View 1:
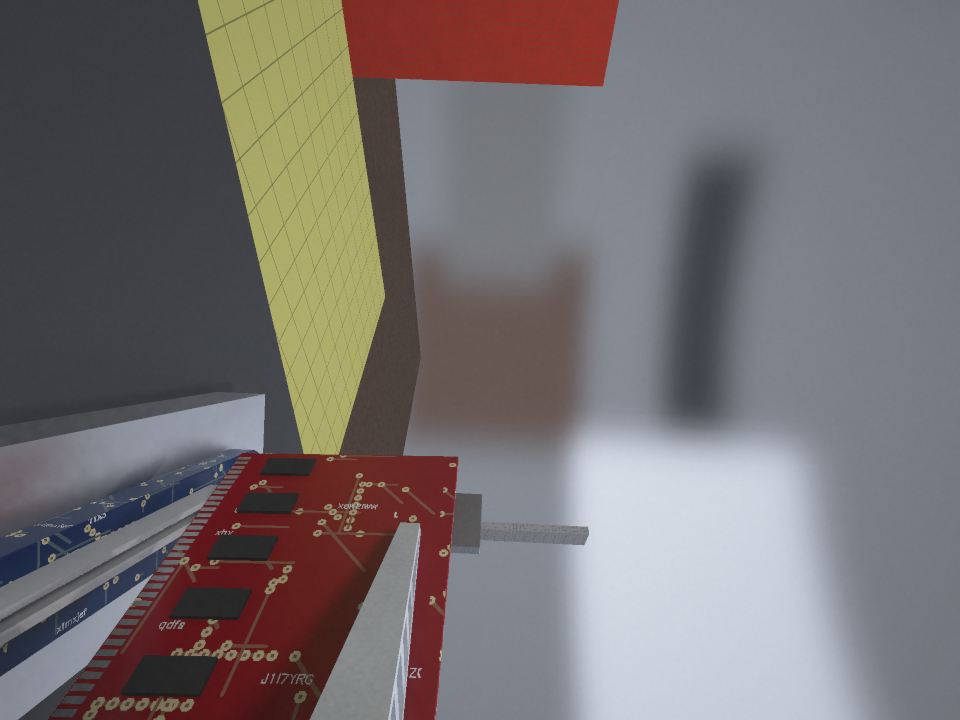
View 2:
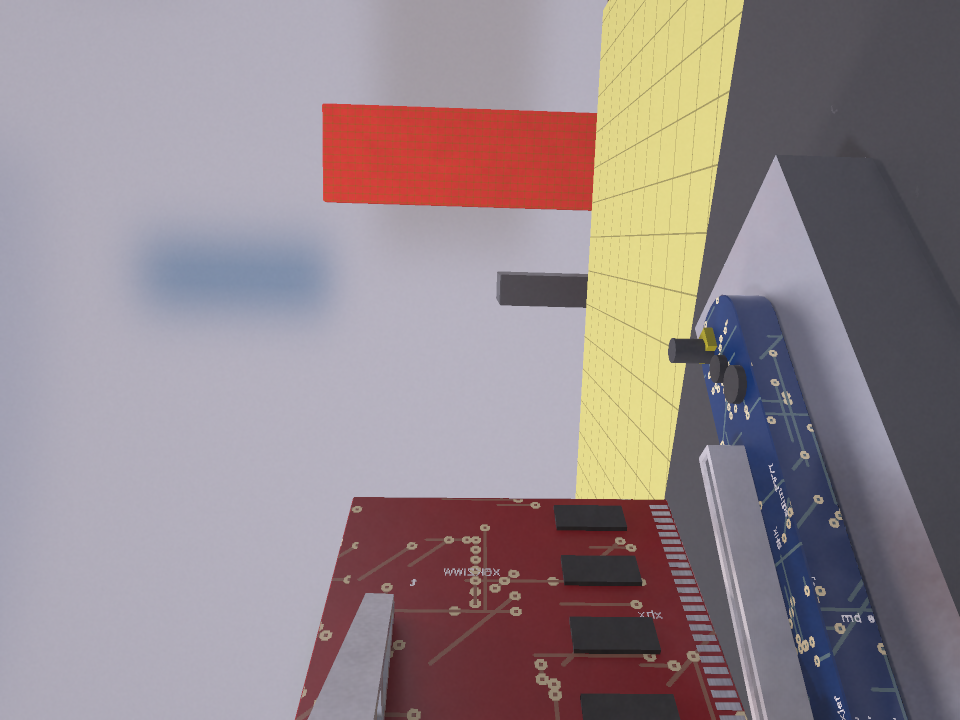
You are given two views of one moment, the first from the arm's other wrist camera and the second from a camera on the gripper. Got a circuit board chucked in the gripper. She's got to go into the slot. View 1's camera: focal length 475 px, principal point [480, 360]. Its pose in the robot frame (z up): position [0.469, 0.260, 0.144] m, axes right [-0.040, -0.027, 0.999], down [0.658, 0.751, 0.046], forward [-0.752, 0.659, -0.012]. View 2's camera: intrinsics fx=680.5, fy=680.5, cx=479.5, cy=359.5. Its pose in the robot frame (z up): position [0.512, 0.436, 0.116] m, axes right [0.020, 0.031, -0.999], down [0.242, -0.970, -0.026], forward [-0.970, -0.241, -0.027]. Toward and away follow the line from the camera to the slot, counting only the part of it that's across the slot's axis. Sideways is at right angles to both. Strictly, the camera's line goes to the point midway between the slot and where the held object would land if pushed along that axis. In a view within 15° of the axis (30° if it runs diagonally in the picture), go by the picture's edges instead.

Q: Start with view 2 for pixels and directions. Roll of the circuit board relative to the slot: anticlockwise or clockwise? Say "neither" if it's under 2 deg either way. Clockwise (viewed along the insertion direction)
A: anticlockwise
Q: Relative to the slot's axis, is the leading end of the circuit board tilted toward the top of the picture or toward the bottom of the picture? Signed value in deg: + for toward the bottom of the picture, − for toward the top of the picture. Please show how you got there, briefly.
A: Leading end at [719, 645]
50 mm back along its center line: [405, 643]
If it were straight, that would be at [404, 641]
The difference has a component of 2.0 px toward the bottom of the picture
At about 6.84 px/mm, that's 2.0 / 6.84 = 0.3 mm
Its tail end leans asin(0.3 / 50) = 0° that way
Final answer: 0
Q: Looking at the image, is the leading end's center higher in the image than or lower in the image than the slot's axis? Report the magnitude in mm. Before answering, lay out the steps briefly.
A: Leading end at [719, 645], slot at [746, 656]
Gap along the axis ≈ 5.0 mm
Pushed straight in, it lands at [749, 646]
Its miss has a component of 10.0 px toward the top of the picture
Scale that way ≈ 6.83 px/mm
Offset = 10.0 / 6.83 = 1.5 mm
Final answer: higher, 1.5 mm
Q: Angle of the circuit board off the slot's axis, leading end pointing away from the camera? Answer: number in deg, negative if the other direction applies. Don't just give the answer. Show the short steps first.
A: If it were straight, the circuit board would be seen about 70° from end-on
It's seen about 72° from end-on
Its tail end leans 72 - 70 = 2° further from the camera, so its leading end points nearer to the camera
Final answer: -2
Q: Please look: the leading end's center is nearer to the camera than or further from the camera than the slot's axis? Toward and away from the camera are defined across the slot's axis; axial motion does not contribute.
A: nearer
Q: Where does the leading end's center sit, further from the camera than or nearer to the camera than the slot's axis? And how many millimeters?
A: nearer, 1.8 mm
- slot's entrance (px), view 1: [146, 544]
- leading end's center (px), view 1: [170, 552]
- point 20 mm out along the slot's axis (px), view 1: [233, 549]
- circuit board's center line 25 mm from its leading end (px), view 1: [278, 555]
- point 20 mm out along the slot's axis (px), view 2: [623, 654]
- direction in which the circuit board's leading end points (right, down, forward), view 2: [1.00, 0.01, 0.00]
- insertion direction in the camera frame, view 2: [1.00, 0.03, 0.03]
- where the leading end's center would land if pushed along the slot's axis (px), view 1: [149, 551]
